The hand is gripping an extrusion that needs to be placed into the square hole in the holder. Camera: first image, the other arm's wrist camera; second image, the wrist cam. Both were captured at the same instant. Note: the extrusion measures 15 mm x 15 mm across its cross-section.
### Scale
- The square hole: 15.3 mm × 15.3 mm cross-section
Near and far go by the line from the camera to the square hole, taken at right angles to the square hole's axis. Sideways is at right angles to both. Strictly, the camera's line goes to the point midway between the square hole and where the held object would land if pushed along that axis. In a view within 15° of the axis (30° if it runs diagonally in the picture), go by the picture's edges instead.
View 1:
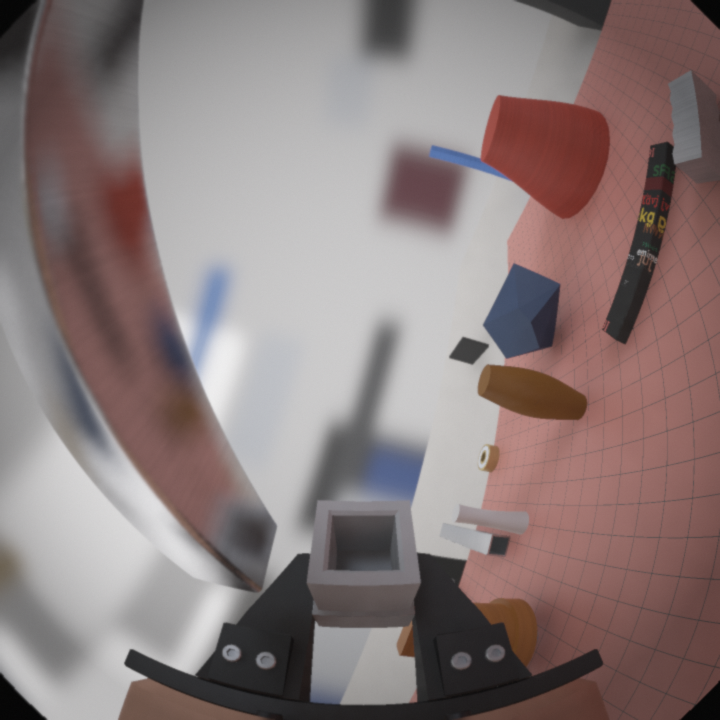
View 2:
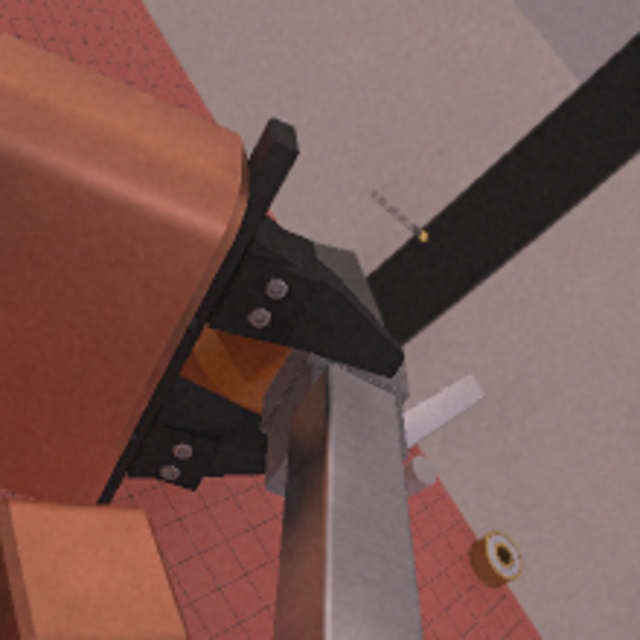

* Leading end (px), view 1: (233, 550)
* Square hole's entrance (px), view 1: (363, 540)
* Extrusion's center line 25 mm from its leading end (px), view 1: (161, 464)
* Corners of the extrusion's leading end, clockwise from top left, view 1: (213, 514), (278, 522), (261, 593), (189, 576)
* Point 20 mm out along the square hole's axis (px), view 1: (363, 485)
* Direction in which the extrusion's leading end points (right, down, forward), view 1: [0.10, 0.87, 0.48]
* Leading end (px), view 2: (343, 409)
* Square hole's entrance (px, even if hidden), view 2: (335, 473)
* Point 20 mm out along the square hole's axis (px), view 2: (336, 539)
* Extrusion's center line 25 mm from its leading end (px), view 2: (344, 486)
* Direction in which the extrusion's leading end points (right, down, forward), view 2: [0.01, -0.31, 0.95]
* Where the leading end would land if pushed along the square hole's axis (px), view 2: (341, 375)
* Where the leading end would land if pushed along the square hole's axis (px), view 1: (249, 574)
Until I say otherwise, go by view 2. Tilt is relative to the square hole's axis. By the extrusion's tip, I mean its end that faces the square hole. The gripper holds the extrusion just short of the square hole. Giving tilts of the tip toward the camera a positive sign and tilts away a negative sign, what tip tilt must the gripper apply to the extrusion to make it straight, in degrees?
+7°
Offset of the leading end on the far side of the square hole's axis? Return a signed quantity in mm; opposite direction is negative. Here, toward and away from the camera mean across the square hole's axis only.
-26.5
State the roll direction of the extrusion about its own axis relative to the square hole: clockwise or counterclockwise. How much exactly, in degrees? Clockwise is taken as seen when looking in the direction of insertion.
2 degrees clockwise
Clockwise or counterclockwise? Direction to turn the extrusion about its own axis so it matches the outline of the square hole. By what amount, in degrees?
2 degrees counterclockwise
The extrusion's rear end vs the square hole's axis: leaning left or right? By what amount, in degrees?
1 degree left
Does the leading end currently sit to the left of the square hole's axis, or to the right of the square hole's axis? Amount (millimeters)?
1.9 mm right
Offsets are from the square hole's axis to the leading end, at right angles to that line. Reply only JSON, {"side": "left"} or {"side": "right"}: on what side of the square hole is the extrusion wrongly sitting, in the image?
{"side": "right"}
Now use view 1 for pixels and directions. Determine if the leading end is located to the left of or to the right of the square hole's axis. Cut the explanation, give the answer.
Left
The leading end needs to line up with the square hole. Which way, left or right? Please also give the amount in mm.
26.5 mm right
